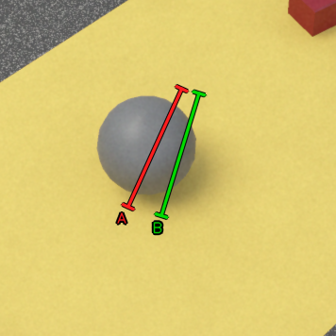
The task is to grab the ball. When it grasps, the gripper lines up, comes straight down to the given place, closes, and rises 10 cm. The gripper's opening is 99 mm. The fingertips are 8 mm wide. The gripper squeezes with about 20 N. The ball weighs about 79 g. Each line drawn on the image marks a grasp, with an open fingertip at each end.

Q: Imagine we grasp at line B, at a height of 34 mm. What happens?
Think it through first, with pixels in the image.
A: Open fingertips: (161, 215) and (199, 93)
Way in: clear.
The fingers overlap it by 23 mm from their tips.
They meet a corner or a slope.
That's too steep for friction to hold.
Answer: It slips out as the fingers close.
